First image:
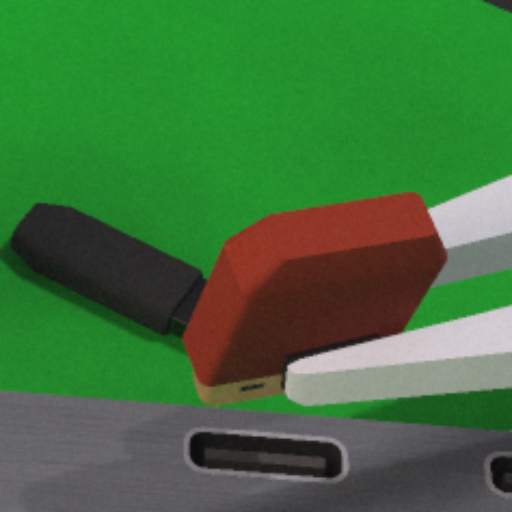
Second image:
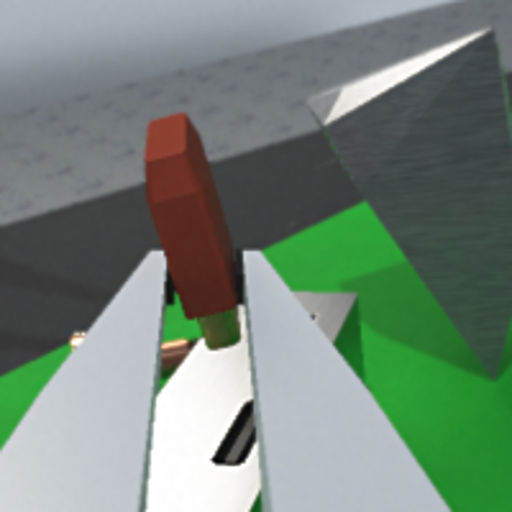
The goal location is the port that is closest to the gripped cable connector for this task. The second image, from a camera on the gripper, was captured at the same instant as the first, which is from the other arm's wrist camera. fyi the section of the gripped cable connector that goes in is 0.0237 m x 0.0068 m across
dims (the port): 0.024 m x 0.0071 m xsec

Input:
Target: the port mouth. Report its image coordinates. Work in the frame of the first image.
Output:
(265, 455)

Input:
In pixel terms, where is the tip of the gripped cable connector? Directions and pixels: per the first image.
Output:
(269, 376)

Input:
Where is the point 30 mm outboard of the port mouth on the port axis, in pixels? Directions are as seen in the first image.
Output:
(302, 333)

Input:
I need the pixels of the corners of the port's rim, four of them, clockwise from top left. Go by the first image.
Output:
(189, 430), (341, 443), (343, 479), (189, 467)

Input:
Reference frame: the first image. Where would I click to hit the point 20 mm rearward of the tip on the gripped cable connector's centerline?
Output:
(309, 301)

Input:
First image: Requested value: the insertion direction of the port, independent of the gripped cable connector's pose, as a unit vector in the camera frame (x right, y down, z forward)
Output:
[-0.02, 0.57, 0.82]

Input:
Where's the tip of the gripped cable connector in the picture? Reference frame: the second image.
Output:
(222, 318)

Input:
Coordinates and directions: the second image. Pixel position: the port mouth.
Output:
(244, 431)

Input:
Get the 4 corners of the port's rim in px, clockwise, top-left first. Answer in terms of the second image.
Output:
(246, 398), (279, 400), (242, 468), (206, 464)

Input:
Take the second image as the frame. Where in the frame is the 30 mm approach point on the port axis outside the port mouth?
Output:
(224, 292)

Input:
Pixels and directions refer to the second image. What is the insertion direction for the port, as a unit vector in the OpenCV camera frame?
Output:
[0.13, 0.92, 0.36]

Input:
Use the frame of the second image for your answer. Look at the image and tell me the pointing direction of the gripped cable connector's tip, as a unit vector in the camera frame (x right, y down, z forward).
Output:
[0.27, 0.88, 0.40]

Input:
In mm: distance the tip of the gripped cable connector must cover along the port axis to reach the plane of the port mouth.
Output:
22.9 mm

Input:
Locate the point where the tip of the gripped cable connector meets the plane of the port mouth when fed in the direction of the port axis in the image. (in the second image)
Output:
(237, 420)

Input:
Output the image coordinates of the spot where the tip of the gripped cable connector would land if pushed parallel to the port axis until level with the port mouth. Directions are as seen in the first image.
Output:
(243, 466)

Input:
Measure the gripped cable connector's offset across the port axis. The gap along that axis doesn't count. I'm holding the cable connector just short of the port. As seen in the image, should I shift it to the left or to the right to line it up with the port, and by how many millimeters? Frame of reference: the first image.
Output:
To the right, 2.8 mm

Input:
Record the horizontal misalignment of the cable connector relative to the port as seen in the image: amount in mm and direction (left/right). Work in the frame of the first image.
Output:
2.8 mm left

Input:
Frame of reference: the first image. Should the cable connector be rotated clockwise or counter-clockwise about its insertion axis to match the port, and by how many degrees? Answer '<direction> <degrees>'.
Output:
clockwise 20.2

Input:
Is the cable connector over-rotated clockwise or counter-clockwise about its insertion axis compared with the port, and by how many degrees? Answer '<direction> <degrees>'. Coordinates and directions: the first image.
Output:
counter-clockwise 20.2

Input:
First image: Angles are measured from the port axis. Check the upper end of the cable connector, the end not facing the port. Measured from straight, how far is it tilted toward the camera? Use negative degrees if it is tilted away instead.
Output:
4.8°

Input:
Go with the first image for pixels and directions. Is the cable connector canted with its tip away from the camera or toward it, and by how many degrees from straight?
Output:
Tip away from the camera, 4.8°

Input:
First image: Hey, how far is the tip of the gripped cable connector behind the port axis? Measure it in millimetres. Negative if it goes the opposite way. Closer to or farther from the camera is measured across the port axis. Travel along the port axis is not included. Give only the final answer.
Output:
-3.5

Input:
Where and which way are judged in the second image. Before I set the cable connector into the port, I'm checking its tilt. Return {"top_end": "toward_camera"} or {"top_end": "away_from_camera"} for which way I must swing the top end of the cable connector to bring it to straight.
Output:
{"top_end": "away_from_camera"}
